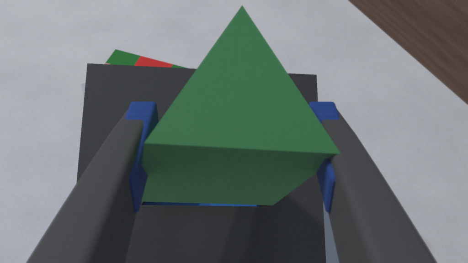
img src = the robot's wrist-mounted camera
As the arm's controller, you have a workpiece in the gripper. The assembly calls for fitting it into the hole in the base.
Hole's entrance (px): (202, 171)
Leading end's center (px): (207, 165)
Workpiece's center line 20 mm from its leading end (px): (221, 139)
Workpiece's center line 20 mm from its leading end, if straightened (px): (213, 150)
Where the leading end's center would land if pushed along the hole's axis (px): (203, 176)
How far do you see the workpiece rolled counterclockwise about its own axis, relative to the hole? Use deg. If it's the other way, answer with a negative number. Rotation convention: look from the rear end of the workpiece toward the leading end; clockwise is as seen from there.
0.0
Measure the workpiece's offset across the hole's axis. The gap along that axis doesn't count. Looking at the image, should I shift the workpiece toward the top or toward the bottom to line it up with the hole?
Shift it toward the top of the image.
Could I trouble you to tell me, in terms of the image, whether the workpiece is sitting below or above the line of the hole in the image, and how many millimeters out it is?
Below, 2 mm
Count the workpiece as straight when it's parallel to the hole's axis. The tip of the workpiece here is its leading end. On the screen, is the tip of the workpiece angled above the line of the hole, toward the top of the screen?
No
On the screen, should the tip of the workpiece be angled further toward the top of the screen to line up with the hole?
Yes
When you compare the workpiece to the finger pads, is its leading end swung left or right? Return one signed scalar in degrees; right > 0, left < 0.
-12.6
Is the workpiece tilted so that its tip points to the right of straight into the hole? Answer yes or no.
no
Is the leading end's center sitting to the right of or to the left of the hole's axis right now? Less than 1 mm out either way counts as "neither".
neither
